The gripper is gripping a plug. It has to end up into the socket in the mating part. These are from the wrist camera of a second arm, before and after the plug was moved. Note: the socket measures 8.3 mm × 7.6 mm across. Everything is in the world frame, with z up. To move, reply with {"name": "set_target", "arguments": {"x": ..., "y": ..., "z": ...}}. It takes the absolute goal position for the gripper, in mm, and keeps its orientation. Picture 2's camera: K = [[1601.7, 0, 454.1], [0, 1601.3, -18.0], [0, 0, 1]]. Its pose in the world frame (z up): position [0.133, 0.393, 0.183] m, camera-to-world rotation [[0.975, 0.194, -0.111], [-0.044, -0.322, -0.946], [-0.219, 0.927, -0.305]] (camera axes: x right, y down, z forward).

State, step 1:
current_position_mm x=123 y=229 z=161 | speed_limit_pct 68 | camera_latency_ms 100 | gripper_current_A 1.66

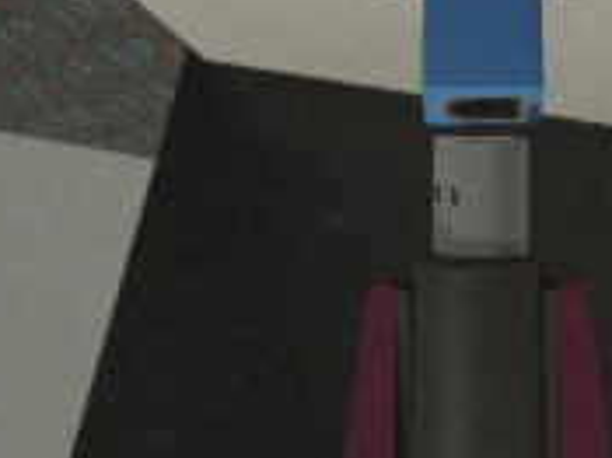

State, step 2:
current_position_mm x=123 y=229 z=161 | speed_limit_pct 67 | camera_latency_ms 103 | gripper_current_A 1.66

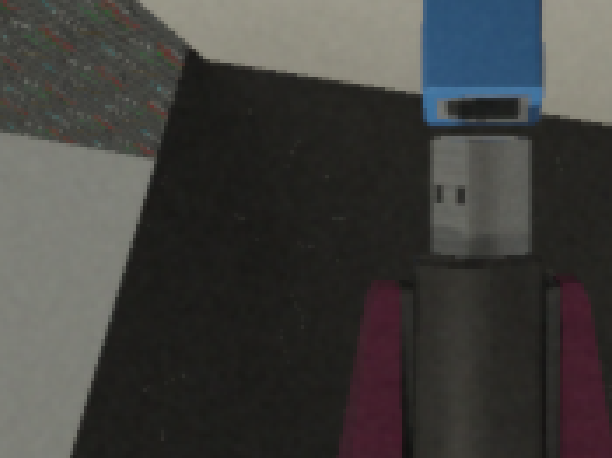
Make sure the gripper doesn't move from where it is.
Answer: {"name": "set_target", "arguments": {"x": 123, "y": 229, "z": 161}}
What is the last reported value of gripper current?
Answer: 1.66 A
